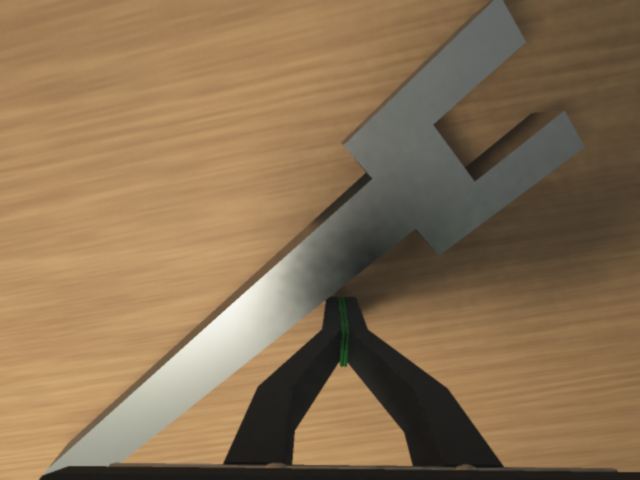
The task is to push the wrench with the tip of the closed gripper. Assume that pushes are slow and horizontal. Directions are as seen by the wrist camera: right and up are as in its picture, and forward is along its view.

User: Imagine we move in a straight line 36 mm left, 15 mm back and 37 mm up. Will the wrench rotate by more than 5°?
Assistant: Yes

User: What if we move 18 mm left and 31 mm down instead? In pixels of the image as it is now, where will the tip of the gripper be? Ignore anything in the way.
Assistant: (298, 383)
